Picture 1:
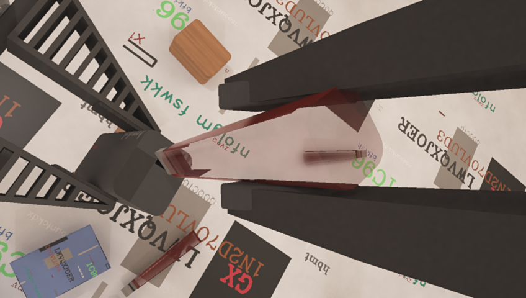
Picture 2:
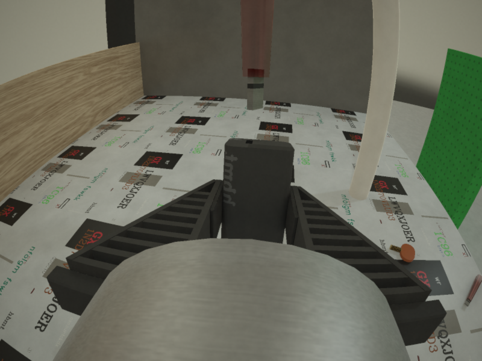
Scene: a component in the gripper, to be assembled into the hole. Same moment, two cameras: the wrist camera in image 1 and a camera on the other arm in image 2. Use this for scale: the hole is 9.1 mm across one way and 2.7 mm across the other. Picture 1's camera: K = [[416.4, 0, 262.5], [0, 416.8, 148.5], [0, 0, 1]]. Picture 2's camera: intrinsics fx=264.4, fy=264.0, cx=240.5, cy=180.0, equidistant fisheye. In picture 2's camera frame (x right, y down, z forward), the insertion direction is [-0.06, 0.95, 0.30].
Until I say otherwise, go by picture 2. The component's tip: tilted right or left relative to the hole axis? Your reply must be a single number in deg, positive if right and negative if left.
2

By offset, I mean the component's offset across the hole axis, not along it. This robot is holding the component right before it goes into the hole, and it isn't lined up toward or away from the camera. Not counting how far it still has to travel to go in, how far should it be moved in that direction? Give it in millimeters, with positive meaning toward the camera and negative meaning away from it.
-7.1 mm

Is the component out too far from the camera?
No

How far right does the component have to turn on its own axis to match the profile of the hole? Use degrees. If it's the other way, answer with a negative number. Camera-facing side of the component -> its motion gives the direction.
25

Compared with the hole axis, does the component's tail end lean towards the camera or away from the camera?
Towards

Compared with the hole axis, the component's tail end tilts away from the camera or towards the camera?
Towards

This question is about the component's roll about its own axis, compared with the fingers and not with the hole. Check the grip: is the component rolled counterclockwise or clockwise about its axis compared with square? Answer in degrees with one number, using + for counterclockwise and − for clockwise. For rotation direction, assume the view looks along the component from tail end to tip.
31

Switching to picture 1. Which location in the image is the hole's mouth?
[166, 166]

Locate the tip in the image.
[164, 161]

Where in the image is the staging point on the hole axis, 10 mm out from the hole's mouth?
[178, 168]

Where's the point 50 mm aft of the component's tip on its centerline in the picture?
[237, 151]

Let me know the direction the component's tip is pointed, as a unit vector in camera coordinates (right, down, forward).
[-0.54, 0.07, 0.84]

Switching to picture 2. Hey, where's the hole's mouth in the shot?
[249, 141]

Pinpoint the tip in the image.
[255, 108]

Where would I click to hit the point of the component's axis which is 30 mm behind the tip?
[257, 30]

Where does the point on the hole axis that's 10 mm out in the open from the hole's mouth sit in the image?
[250, 117]

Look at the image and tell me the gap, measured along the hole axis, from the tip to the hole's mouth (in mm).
13.9 mm

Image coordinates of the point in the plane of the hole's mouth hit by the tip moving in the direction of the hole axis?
[252, 144]

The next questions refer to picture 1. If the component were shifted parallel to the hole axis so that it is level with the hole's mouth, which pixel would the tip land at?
[148, 160]

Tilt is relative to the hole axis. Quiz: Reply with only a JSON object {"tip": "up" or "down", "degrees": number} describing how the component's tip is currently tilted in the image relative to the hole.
{"tip": "down", "degrees": 4}

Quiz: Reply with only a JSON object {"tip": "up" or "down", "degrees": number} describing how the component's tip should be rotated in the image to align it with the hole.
{"tip": "up", "degrees": 4}

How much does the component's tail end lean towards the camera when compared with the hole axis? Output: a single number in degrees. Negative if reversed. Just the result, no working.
4

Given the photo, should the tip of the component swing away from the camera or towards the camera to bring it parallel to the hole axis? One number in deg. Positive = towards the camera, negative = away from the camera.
4

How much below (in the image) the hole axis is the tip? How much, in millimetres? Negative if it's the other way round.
-1.6

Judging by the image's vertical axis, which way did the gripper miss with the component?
Up
